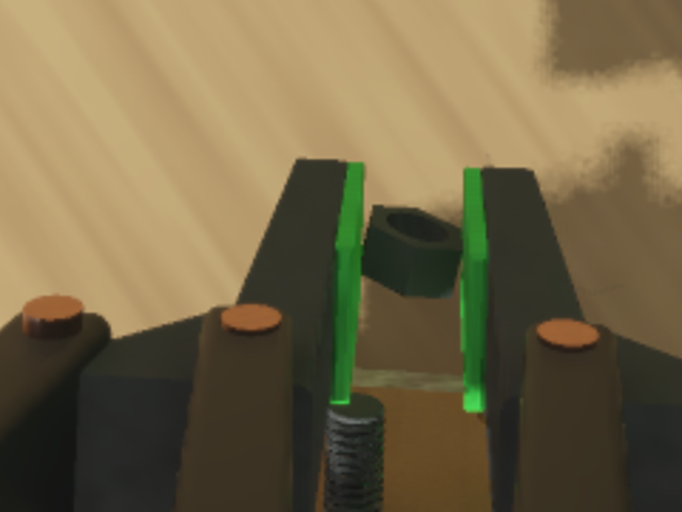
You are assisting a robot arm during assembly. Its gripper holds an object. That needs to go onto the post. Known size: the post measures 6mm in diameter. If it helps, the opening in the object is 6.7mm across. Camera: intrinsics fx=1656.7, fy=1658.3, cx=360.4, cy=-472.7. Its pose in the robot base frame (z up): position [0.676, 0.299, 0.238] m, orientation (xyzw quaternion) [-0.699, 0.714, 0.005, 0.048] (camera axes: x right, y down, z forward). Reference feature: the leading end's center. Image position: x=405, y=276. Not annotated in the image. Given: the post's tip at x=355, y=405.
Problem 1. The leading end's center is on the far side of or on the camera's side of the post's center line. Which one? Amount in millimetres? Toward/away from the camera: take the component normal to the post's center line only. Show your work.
Leading end at x=405, y=276, post at x=355, y=405
Gap along the axis ≈ 10.8 mm
Pushed straight on, it lands at x=402, y=384
Its miss has a component of 23.2 px away from the camera
Scale that way ≈ 4.61 px/mm
Offset = 23.2 / 4.61 = 5.0 mm
Final answer: 5.0 mm to the far side
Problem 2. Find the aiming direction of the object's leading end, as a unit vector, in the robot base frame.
[-0.96, 0.27, 0.00]
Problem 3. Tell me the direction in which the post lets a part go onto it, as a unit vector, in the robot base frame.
[-1.00, 0.05, 0.00]
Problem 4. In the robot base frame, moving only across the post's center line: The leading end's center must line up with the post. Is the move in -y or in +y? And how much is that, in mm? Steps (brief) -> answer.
Move right ≈ -4.6 mm, along [-0.05, -1.00, -0.05]
Move away from the camera ≈ -5.0 mm, along [0.00, 0.05, -1.00]
y: -4.6 × -1.0 + -5.0 × 0.05 = 4.4 mm
Final answer: 4.4 mm +y
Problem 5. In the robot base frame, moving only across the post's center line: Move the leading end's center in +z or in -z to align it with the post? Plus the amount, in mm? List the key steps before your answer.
Move right ≈ -4.6 mm, along [-0.05, -1.00, -0.05]
Move away from the camera ≈ -5.0 mm, along [0.00, 0.05, -1.00]
z: -4.6 × -0.05 + -5.0 × -1.0 = 5.2 mm
Final answer: 5.2 mm +z
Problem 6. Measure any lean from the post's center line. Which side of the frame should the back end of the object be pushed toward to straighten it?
Left
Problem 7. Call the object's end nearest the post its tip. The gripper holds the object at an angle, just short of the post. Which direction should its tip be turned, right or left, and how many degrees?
Right, 13 degrees
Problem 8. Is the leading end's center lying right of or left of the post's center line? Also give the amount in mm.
4.6 mm right
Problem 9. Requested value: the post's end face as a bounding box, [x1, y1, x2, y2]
[326, 392, 385, 419]
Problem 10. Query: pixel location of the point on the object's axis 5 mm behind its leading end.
x=417, y=228
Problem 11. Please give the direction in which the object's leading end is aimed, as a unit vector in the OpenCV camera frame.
[-0.25, 0.97, -0.04]
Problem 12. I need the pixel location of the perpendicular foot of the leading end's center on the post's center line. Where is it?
x=359, y=294
